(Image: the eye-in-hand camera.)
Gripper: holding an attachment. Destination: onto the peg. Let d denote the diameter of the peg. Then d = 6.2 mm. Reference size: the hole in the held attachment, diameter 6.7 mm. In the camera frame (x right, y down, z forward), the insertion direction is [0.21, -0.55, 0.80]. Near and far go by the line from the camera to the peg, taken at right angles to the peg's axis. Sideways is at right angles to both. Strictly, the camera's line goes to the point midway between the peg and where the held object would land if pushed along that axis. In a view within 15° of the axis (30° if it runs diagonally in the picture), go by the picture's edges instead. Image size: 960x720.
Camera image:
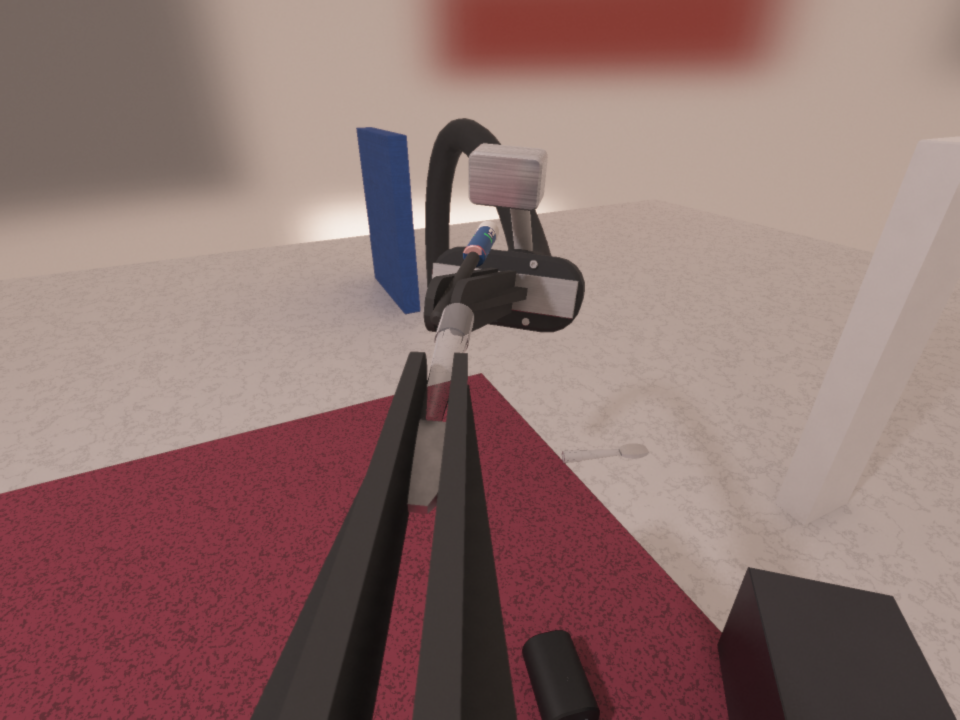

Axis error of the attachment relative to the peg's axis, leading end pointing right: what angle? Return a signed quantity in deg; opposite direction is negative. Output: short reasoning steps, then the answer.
Leading end at [458, 316]
50 mm back along its center line: [431, 415]
If it were straight, that would be at [411, 408]
The difference has a component of 21.3 px right
At about 3.83 px/mm, that's 21.3 / 3.83 = 5.6 mm
Its back end leans asin(5.6 / 50) = 6° that way, so its leading end points left
Final answer: -6
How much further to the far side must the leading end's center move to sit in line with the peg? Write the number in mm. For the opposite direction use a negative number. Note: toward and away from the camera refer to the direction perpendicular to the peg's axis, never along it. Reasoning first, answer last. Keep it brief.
Leading end at [458, 316], peg at [437, 320]
Gap along the axis ≈ 8.7 mm
Pushed straight on, it lands at [464, 304]
Its miss has a component of 27.0 px to the near side
Scale that way ≈ 2.3 px/mm
Offset = 27.0 / 2.3 = 11.7 mm
Final answer: 11.7
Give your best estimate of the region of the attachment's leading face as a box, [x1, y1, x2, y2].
[442, 302, 474, 329]
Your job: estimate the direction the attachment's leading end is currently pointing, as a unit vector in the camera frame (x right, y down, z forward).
[0.10, -0.59, 0.80]
